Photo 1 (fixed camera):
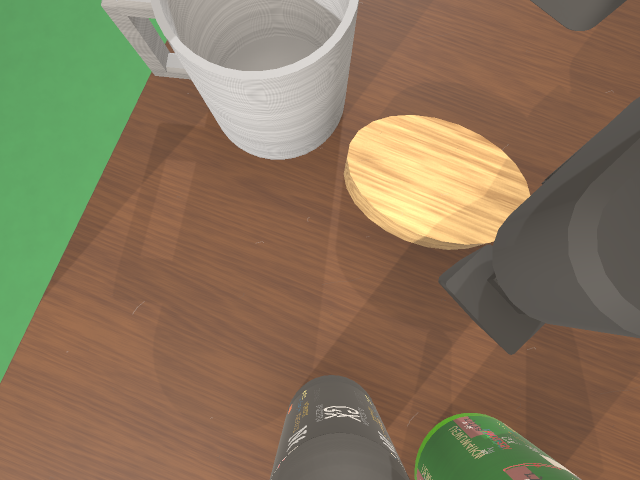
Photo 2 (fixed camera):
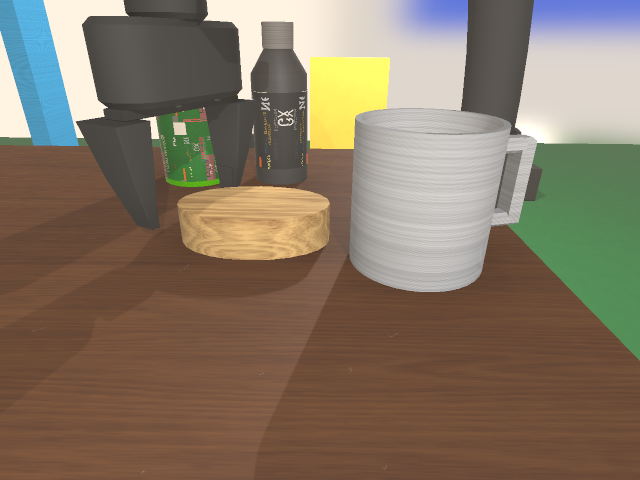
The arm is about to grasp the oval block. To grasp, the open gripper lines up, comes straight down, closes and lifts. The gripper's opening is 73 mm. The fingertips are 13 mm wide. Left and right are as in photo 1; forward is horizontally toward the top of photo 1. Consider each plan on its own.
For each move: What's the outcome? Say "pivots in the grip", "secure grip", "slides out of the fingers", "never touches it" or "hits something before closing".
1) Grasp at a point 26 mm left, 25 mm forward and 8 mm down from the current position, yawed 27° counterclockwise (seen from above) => secure grip
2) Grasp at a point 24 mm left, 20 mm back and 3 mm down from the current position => hits something before closing
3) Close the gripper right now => slides out of the fingers
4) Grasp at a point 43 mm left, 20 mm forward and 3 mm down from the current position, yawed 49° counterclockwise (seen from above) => hits something before closing
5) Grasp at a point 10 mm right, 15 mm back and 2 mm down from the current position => never touches it
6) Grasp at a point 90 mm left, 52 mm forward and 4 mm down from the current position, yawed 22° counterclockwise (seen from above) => hits something before closing
